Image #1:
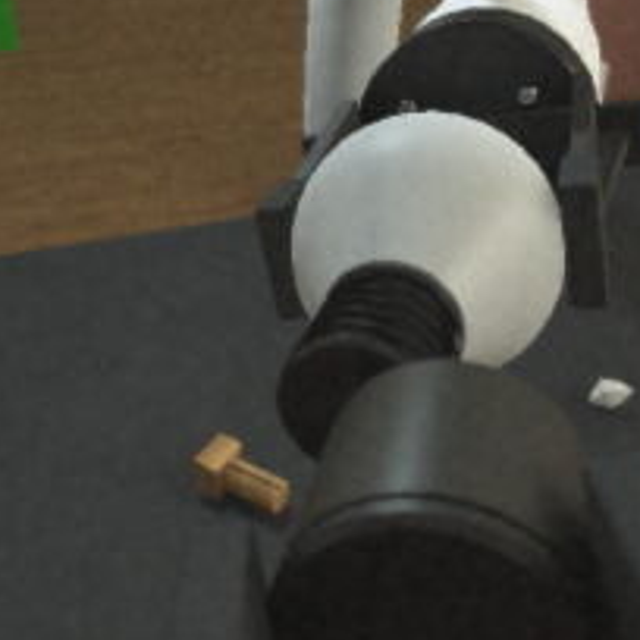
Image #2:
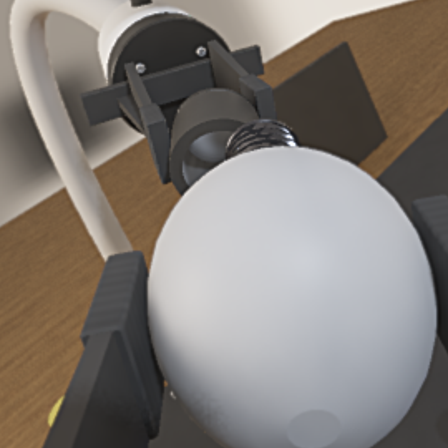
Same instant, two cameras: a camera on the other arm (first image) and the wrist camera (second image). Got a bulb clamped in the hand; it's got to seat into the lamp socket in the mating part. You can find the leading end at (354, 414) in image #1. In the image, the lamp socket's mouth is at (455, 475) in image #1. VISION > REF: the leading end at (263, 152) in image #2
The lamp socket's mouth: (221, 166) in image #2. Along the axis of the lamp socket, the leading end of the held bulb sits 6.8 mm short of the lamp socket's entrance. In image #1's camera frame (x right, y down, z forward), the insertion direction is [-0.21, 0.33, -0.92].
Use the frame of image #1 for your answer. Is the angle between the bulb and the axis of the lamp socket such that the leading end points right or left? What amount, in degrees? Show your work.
Leading end at (354, 414)
50 mm back along its center line: (418, 267)
If it were straight, that would be at (404, 275)
The difference has a component of 11.7 px right
At about 4.98 px/mm, that's 11.7 / 4.98 = 2.3 mm
Its back end leans asin(2.3 / 50) = 3° that way, so its leading end points left
So: left, 3°

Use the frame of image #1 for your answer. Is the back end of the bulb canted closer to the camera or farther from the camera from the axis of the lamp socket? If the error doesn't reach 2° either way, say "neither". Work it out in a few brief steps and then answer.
Leading end at (354, 414)
50 mm back along its center line: (418, 267)
If it were straight, that would be at (404, 275)
The difference has a component of 12.2 px closer to the camera
At about 4.5 px/mm, that's 12.2 / 4.5 = 2.7 mm
Its back end leans asin(2.7 / 50) = 3° that way, so its leading end points farther from the camera
So: closer

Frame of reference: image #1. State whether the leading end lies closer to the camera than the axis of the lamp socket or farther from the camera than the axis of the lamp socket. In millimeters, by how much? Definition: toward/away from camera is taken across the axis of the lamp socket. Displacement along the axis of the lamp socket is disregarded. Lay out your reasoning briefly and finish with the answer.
Image #1: leading end at (354, 414), lamp socket at (455, 475)
Image #2: leading end at (263, 152), lamp socket at (221, 166)
Let g be the gap along the axis, d the offset away from image #1's camera, and s the offset to the right in image #1
s ≈ -15.9 mm
In image #1 it looks 5.6 mm out along the axis: 0.61 g - 0.79 d - 0.08 s = 5.6
In image #2 it looks -2.5 mm out along the axis: 0.51 g + 0.78 d + 0.37 s = -2.5
Solving: g = 6.9 mm, d = -0.2 mm
So: closer, 0.2 mm
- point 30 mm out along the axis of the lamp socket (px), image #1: (471, 364)
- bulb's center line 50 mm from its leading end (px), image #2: (281, 255)
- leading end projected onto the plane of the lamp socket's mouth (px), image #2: (260, 142)
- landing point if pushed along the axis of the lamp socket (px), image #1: (344, 442)

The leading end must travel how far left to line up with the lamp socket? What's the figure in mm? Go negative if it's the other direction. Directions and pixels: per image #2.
+14.9

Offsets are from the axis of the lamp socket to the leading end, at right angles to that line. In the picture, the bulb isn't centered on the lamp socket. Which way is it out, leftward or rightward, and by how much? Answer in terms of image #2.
Rightward, 14.9 mm
